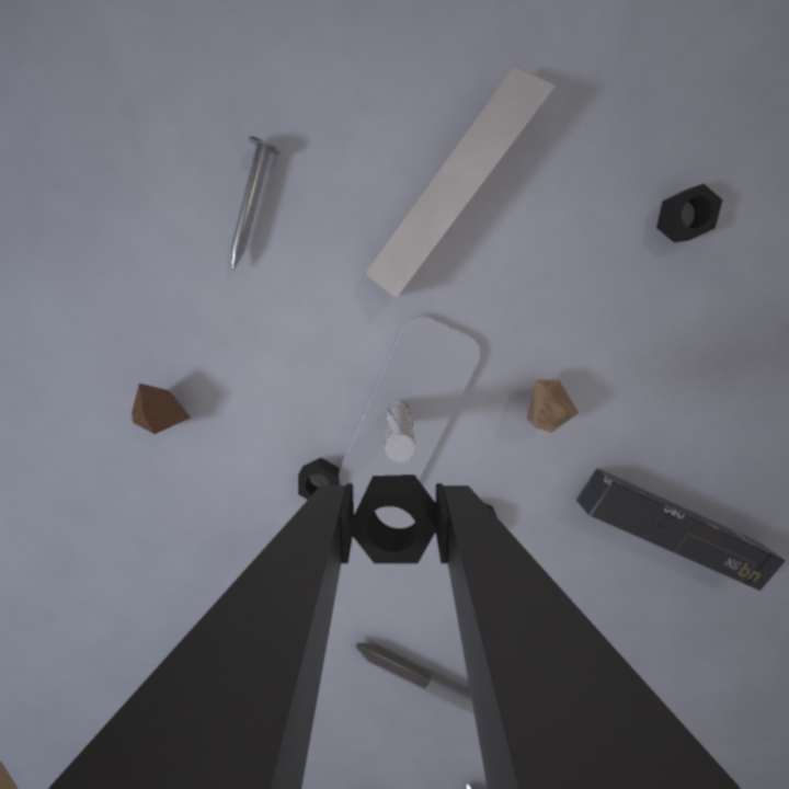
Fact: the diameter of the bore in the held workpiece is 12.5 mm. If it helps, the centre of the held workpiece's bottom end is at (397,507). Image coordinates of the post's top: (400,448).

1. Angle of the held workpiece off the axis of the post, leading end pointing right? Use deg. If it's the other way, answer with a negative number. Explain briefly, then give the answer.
Leading end at (397,507)
10 mm back along its center line: (391,529)
If it were straight, that would be at (397,529)
The difference has a component of 6.1 px left
At about 4.12 px/mm, that's 6.1 / 4.12 = 1.5 mm
Its tail end leans asin(1.5 / 10) = 9° that way, so its leading end points right
Final answer: +9

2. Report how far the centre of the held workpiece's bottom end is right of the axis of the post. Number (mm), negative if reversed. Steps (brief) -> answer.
Leading end at (397,507), post at (400,448)
Gap along the axis ≈ 46.1 mm
Pushed straight on, it lands at (396,442)
Its miss has a component of 3.8 px left
Scale that way ≈ 2.65 px/mm
Offset = 3.8 / 2.65 = 1.4 mm
Final answer: -1.4

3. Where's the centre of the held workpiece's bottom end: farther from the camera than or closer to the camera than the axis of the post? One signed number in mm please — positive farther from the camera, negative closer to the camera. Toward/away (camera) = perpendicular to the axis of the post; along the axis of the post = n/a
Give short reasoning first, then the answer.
Leading end at (397,507), post at (400,448)
Gap along the axis ≈ 46.1 mm
Pushed straight on, it lands at (396,442)
Its miss has a component of 6.5 px closer to the camera
Scale that way ≈ 2.47 px/mm
Offset = 6.5 / 2.47 = 2.6 mm
Final answer: -2.6

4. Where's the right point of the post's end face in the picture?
(415,448)

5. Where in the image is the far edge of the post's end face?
(400,462)

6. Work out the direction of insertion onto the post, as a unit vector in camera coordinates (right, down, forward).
[0.00, -0.26, 0.97]

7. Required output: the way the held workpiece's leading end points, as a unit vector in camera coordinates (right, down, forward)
[0.15, -0.26, 0.95]
